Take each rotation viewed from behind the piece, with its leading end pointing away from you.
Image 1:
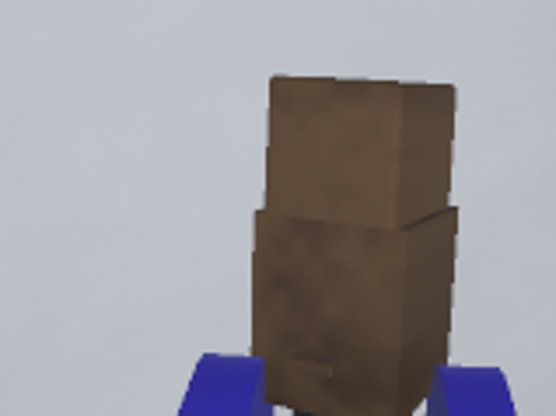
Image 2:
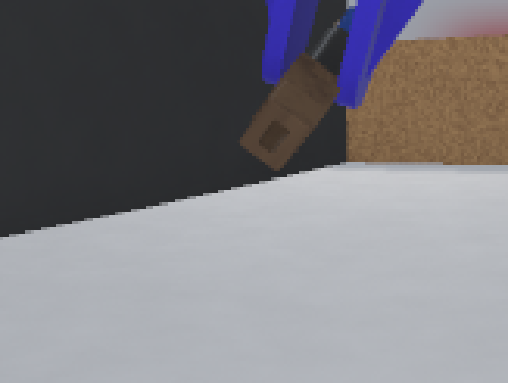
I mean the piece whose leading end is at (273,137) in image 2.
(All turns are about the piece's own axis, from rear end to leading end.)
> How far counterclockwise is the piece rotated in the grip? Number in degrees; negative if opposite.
22
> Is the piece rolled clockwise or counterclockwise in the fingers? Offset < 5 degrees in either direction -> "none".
counterclockwise
